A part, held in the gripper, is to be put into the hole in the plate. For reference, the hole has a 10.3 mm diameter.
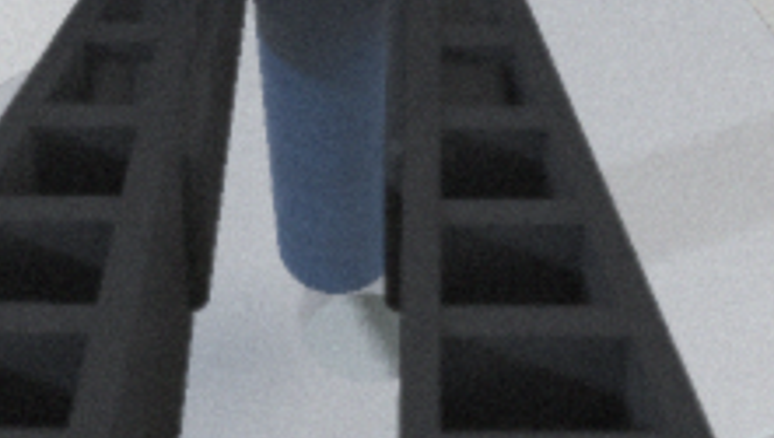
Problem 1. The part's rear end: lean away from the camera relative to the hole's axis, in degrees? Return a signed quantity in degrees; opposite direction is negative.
-0.6
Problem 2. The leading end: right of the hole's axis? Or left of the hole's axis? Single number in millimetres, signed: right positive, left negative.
-2.6
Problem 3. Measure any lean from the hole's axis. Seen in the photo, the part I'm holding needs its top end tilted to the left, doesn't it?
No
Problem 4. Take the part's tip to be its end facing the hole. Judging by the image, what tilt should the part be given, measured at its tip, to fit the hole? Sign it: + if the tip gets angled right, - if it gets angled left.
-3.1°
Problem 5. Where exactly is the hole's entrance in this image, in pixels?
[370, 315]
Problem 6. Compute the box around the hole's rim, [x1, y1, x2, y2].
[298, 250, 441, 383]
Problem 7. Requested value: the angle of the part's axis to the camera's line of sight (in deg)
27.9
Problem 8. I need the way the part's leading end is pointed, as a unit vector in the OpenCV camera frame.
[0.00, 0.66, 0.75]
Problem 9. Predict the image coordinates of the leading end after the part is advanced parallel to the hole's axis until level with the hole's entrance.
[334, 310]
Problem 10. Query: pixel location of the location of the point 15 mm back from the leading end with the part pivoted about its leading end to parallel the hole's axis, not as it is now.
[343, 123]
